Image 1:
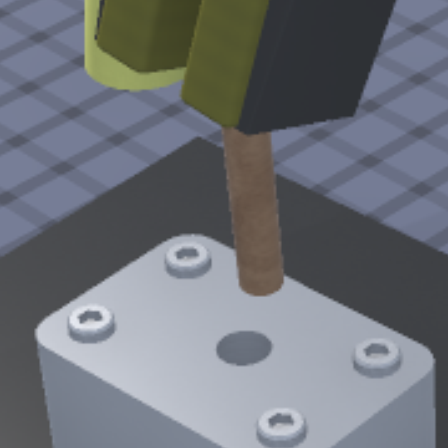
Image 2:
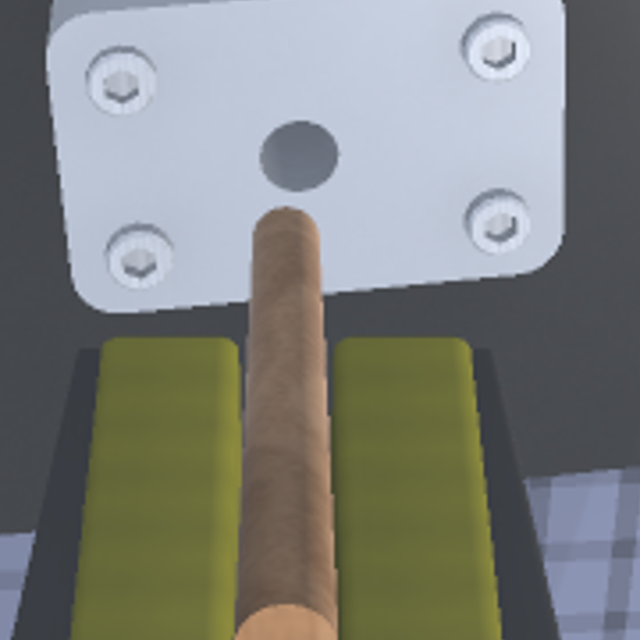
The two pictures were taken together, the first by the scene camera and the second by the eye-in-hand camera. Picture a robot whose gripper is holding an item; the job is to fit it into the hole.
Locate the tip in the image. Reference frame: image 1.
(261, 280)
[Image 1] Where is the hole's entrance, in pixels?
(244, 348)
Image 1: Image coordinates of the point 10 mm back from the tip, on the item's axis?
(254, 211)
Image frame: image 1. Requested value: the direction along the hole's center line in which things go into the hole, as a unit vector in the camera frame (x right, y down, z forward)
[0.02, 0.75, 0.66]
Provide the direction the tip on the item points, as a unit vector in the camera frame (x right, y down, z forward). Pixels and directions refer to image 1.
[0.03, 0.65, 0.76]
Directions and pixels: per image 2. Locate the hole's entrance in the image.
(299, 156)
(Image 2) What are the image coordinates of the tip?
(286, 237)
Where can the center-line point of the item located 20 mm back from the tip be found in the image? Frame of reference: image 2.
(286, 382)
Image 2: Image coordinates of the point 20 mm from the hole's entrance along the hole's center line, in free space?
(329, 301)
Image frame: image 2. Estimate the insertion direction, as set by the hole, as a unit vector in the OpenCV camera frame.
[-0.09, -0.35, 0.93]
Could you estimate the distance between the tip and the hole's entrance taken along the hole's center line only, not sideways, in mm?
9.2
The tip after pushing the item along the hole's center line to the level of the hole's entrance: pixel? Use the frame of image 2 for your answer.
(275, 175)
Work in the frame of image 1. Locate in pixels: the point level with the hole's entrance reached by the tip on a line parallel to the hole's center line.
(266, 348)
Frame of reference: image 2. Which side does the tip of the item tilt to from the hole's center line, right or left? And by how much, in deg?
4.1° right
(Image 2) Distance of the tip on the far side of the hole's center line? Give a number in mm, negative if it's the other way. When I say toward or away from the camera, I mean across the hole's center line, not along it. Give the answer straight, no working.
1.3
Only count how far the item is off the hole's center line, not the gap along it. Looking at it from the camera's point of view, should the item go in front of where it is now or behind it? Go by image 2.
front
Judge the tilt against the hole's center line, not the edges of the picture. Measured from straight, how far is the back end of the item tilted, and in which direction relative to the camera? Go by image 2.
6.7°, toward the camera
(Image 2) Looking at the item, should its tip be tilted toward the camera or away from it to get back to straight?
toward
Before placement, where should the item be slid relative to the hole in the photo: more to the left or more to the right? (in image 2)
It should be slid more to the right.
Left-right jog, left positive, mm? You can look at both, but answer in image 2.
-2.1 mm
